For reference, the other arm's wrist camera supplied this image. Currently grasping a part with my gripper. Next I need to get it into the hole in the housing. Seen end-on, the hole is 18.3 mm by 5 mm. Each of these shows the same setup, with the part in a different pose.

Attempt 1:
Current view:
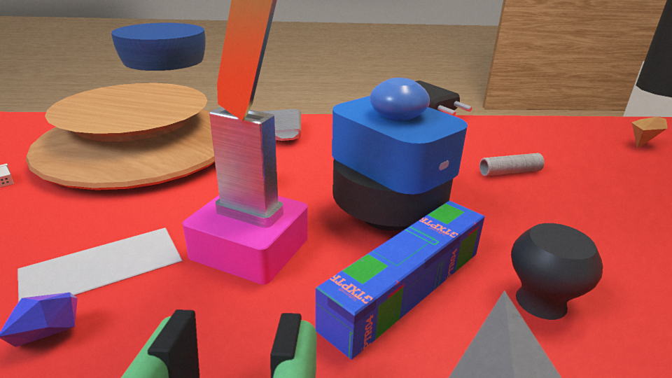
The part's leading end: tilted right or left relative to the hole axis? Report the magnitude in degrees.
14° left
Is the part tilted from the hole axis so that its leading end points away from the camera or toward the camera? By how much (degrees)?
13° away
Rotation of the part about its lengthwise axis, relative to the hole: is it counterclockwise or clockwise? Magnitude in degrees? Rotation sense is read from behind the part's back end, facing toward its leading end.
8° clockwise
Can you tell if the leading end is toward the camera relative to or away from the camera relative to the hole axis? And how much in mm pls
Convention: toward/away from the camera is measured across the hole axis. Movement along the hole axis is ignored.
4.5 mm toward
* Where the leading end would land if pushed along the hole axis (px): (231, 117)
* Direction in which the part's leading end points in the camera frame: [-0.32, 0.73, 0.61]

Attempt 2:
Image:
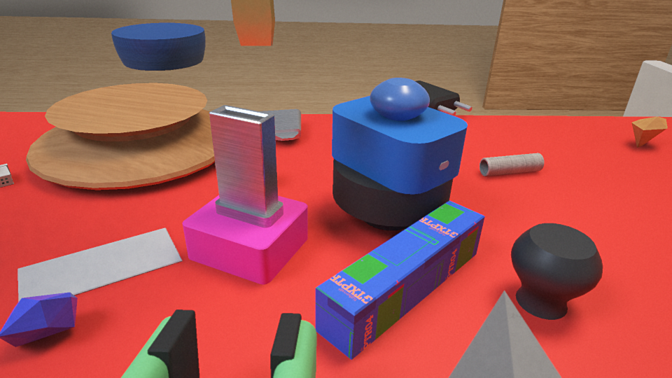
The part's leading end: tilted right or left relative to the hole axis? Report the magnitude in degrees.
2° right
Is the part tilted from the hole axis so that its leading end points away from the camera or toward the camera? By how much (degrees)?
8° toward
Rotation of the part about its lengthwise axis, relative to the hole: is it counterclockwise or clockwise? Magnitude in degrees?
0°
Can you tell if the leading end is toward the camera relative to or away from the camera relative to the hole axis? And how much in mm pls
4.7 mm toward
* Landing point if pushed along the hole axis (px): (260, 116)
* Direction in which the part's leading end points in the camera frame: [0.04, 0.92, 0.39]

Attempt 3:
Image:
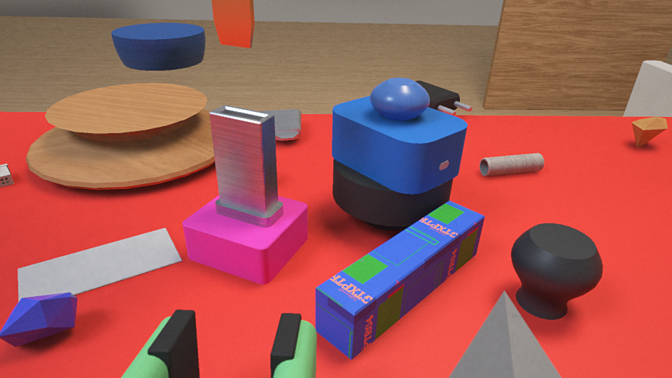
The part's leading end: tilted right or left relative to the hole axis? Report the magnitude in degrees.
0°
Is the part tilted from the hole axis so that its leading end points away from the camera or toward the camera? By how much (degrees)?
0°
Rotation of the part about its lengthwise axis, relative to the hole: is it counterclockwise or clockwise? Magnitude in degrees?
0°
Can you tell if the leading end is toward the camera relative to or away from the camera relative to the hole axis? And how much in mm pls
0.0 mm
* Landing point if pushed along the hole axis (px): (241, 113)
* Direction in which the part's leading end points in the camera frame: [-0.03, 0.87, 0.50]

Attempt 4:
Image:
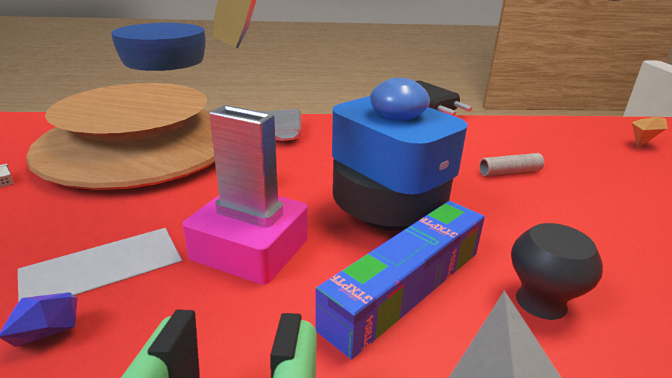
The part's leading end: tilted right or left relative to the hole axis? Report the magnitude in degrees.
21° left
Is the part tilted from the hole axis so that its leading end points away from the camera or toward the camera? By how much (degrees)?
5° toward
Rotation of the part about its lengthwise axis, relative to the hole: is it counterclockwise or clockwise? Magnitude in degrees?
12° clockwise
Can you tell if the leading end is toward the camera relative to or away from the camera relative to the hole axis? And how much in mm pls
3.4 mm away
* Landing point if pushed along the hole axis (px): (231, 110)
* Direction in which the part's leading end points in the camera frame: [-0.35, 0.88, 0.32]

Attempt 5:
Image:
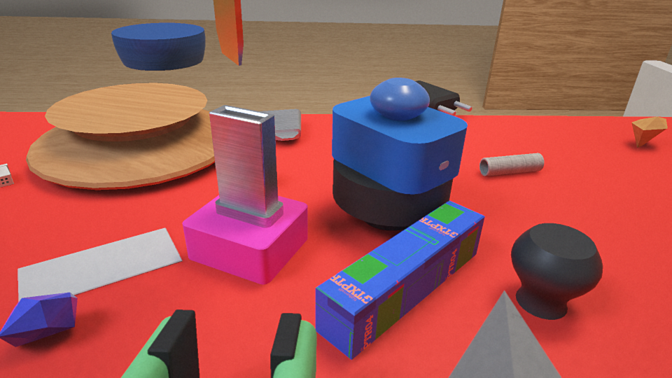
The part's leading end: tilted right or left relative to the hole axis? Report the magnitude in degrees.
0°
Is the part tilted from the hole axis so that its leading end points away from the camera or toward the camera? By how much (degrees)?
10° away
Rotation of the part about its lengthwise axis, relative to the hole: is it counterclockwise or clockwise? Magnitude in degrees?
28° clockwise
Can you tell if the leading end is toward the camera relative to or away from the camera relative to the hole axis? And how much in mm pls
2.9 mm toward
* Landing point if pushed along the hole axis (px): (236, 116)
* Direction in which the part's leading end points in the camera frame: [-0.07, 0.77, 0.64]
